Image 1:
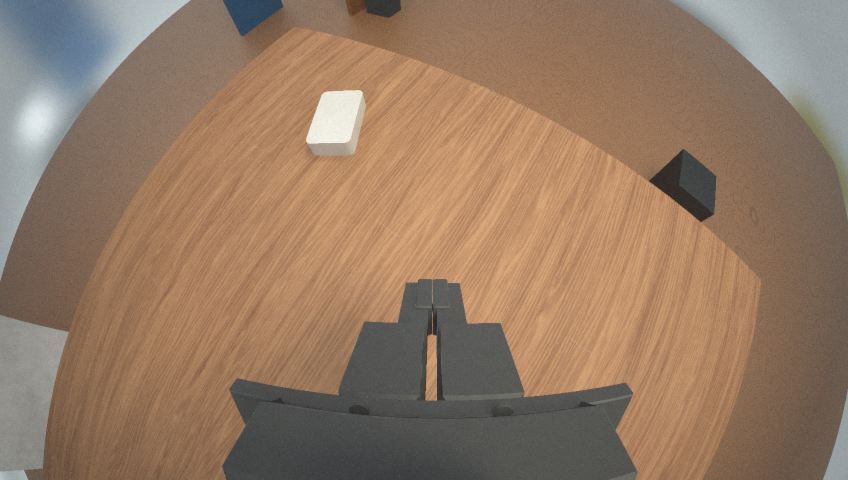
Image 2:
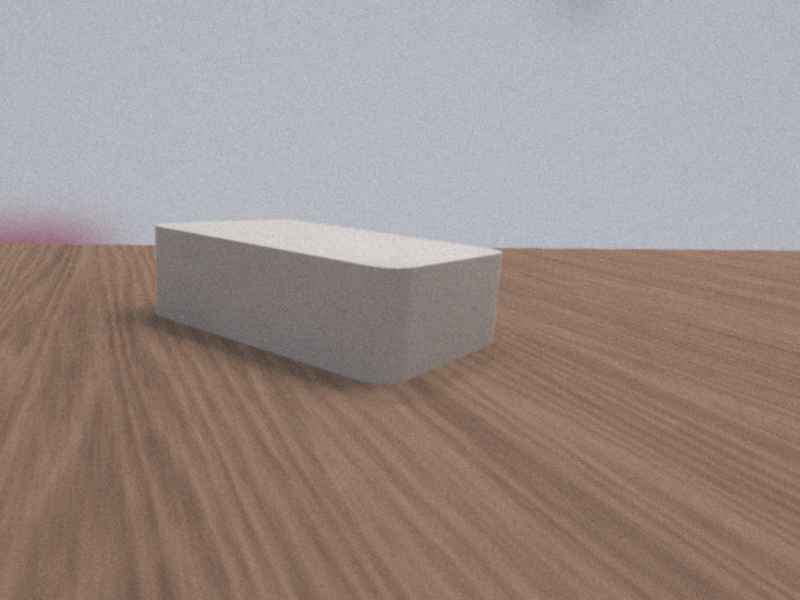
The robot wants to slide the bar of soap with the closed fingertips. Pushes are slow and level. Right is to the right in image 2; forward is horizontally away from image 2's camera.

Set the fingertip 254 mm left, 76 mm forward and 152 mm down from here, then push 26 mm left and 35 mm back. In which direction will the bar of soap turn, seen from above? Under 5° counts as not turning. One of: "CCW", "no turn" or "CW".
CCW
